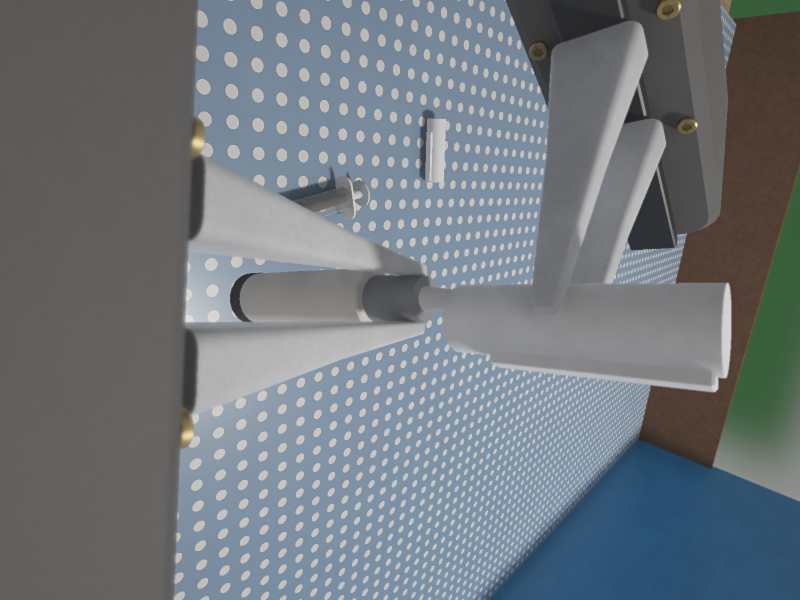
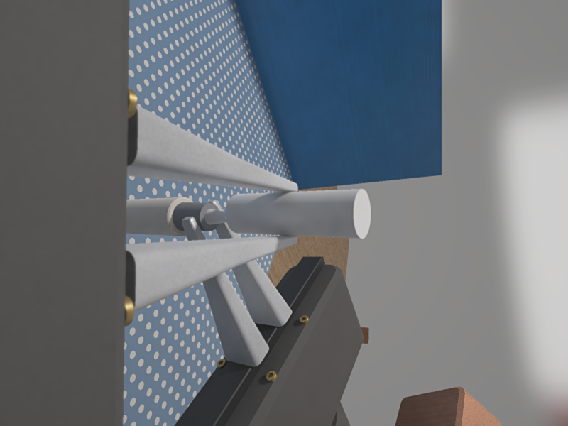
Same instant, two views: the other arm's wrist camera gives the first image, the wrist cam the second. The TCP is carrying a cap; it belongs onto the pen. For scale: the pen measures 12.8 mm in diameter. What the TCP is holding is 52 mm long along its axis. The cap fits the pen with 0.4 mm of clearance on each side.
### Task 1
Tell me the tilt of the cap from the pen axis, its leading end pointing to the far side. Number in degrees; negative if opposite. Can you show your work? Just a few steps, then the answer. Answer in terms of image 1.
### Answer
If it were straight, the cap would be seen about 59° from end-on
It's seen about 59° from end-on
Its rear end leans 59 - 59 = 0°
=> 0

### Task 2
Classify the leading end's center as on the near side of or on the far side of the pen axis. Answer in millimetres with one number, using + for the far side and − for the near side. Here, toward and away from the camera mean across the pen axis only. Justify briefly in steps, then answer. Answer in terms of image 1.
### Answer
Image 1: leading end at (460, 318), pen at (462, 298)
Image 2: leading end at (238, 213), pen at (229, 217)
Let g be the gap along the axis, d the offset away from image 1's camera, and s the offset downward in image 1
s ≈ 4.7 mm
In image 1 it looks -0.5 mm out along the axis: 0.86 g + 0.51 d - 0.01 s = -0.5
In image 2 it looks -1.3 mm across the axis (down is positive): -0.86 d - 0.52 s = -1.3
Solving: g = 0.3 mm, d = -1.3 mm
=> -1.3
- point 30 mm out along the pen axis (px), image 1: (592, 298)
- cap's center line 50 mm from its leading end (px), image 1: (712, 329)
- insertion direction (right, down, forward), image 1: [-0.79, 0.00, 0.62]
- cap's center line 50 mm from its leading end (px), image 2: (356, 213)
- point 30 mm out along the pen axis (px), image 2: (294, 217)
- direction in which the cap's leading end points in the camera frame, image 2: [-0.84, 0.00, 0.54]
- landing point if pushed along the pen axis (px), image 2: (237, 213)
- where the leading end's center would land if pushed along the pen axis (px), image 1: (459, 318)

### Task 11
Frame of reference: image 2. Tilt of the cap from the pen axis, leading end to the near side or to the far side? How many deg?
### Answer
near side, 1 degree
